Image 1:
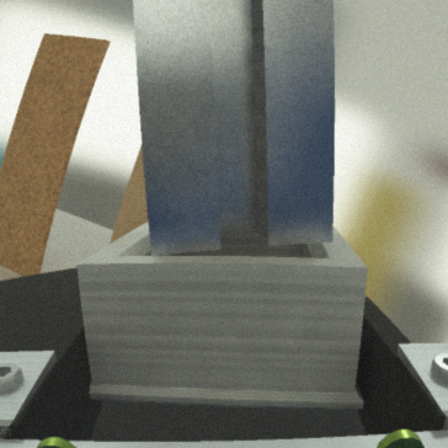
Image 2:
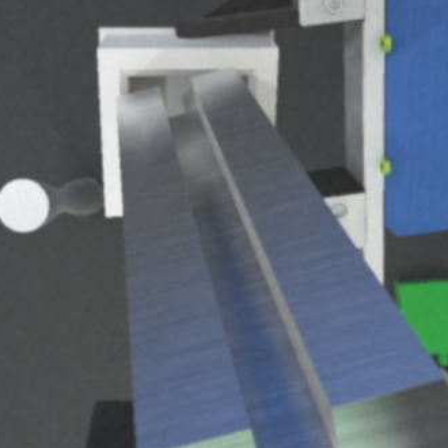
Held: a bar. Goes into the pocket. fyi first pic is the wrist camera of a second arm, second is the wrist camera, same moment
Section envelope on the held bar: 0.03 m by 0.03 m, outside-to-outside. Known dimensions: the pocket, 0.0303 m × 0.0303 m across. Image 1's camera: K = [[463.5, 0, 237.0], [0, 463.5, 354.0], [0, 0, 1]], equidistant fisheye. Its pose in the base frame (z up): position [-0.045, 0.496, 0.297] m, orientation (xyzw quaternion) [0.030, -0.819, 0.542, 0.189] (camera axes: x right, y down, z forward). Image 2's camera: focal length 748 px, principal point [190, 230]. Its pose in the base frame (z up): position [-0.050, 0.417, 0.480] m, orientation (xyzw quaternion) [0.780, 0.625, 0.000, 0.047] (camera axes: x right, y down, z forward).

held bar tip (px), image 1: [230, 226]
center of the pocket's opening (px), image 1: [230, 236]
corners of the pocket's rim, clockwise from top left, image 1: [131, 253], [169, 225], [304, 226], [316, 255]
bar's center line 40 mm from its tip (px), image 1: [222, 18]
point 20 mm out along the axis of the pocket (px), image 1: [230, 133]
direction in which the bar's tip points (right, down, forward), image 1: [0.03, 0.87, 0.49]
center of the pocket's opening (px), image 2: [188, 136]
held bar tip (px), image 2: [188, 138]
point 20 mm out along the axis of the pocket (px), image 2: [189, 161]
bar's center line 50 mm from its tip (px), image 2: [215, 219]
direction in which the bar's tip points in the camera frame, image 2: [-0.11, -0.43, 0.90]
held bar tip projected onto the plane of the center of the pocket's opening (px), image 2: [188, 135]
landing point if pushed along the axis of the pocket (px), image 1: [230, 236]

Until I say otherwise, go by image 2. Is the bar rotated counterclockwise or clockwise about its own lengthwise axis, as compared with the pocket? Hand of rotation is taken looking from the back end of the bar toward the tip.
counterclockwise

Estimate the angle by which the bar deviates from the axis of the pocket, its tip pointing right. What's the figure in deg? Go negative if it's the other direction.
-4.7

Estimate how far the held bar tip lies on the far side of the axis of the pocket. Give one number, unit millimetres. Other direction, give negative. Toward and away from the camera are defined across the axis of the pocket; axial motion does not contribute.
-0.1

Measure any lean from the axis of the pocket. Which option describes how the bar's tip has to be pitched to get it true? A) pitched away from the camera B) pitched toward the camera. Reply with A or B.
A

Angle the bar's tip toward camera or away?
away
